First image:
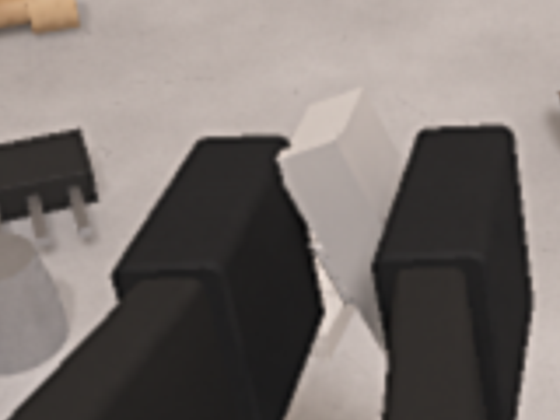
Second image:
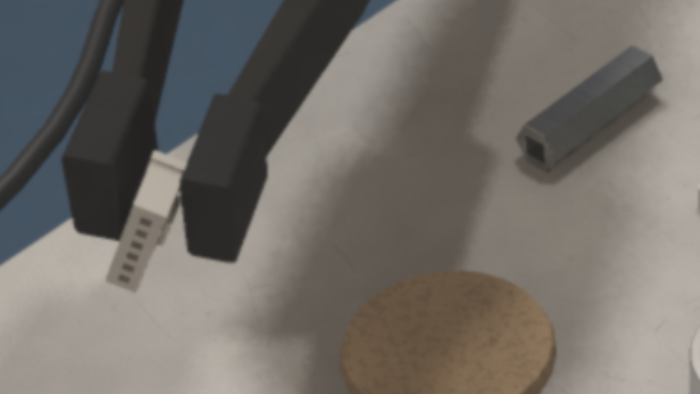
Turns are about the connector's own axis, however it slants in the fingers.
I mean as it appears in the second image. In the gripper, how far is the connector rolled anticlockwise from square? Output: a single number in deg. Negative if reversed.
-18

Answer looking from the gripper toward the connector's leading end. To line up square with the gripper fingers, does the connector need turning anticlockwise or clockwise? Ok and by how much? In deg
18° clockwise

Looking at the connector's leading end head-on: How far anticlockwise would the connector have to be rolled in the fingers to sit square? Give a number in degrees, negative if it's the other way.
18

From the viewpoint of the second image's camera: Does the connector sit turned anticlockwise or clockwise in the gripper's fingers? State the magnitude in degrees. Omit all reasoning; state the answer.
18° clockwise
